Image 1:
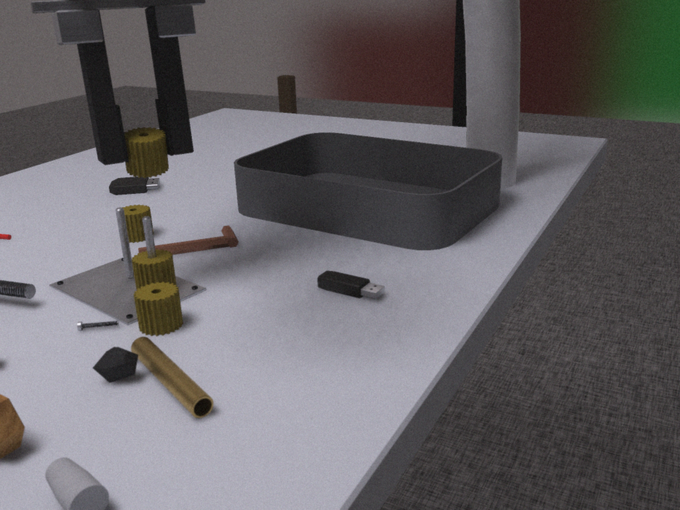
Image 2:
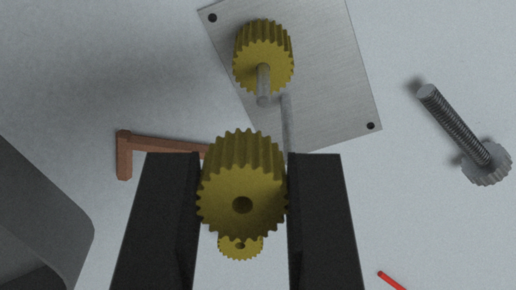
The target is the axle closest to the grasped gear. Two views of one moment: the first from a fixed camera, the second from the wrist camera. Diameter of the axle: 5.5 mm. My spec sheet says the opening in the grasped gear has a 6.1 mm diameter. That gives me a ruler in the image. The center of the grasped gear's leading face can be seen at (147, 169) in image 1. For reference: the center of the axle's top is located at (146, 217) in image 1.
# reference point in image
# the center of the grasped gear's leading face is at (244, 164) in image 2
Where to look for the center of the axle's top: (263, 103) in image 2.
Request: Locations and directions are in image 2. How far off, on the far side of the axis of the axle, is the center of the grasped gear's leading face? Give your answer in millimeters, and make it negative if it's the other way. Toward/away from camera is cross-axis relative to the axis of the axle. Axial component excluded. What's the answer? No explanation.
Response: +5.6
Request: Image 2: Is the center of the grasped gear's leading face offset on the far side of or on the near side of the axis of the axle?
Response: Far side
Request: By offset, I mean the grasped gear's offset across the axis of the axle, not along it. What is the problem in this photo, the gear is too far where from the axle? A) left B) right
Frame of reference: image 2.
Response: A
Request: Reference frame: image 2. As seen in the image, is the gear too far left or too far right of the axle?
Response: Too far left
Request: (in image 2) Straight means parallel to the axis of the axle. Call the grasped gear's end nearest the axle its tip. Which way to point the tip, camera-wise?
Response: Toward the camera.
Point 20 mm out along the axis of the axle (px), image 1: (142, 188)
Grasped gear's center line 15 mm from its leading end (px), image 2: (243, 188)
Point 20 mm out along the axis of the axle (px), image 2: (263, 133)
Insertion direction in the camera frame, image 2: [0.00, -0.59, 0.81]
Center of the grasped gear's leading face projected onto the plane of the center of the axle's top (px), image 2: (246, 115)
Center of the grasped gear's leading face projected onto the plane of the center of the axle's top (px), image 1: (154, 212)
